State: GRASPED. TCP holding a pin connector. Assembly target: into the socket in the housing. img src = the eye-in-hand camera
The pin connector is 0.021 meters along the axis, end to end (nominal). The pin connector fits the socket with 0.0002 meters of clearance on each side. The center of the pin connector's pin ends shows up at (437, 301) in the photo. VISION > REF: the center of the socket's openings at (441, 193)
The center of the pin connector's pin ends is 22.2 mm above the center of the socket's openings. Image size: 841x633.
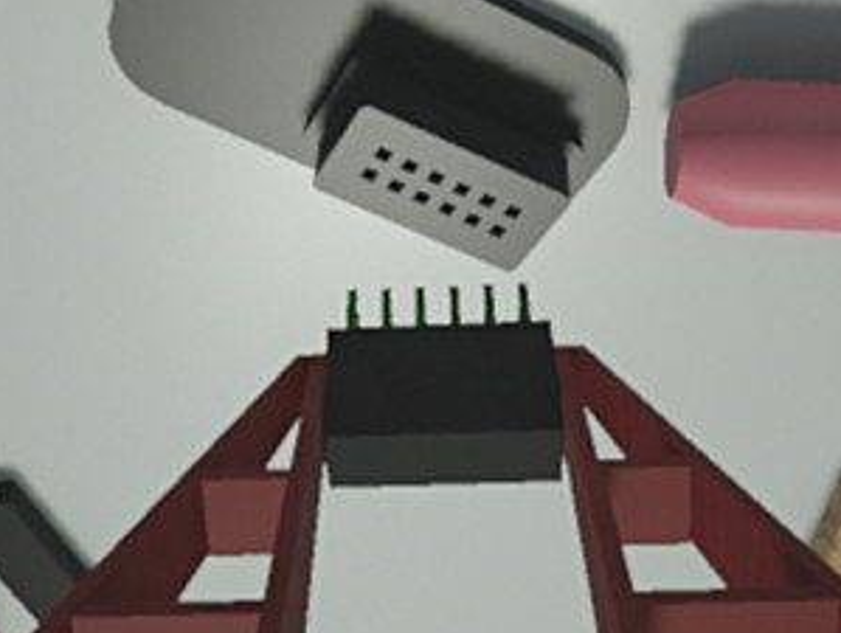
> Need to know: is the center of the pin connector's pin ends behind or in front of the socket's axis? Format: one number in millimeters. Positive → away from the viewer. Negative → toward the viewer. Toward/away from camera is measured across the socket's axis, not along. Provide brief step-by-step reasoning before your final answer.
Leading end at (437, 301), socket at (441, 193)
Gap along the axis ≈ 22.2 mm
Pushed straight in, it lands at (441, 167)
Its miss has a component of 26.8 px toward the viewer
Scale that way ≈ 6.54 px/mm
Offset = 26.8 / 6.54 = 4.1 mm
Answer: -4.1
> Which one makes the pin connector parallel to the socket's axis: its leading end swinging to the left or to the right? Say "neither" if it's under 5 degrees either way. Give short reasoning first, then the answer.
Leading end at (437, 301)
20 mm back along its center line: (443, 452)
If it were straight, that would be at (433, 453)
The difference has a component of 10.2 px to the right
At about 10.8 px/mm, that's 10.2 / 10.8 = 0.9 mm
Its rear end leans asin(0.9 / 20) = 3° that way, so its leading end points to the left
Answer: neither
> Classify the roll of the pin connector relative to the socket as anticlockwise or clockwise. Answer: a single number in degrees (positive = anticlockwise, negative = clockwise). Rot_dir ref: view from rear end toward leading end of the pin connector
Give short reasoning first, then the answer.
Across its leading end, its midline runs from (348, 304) to (527, 298)
Matched to the socket, that would run from (358, 270) to (513, 331)
So it's rolled about 31° anticlockwise
Answer: 31
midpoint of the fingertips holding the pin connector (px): (440, 369)
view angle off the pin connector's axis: 44 degrees
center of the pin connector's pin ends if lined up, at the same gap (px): (437, 329)
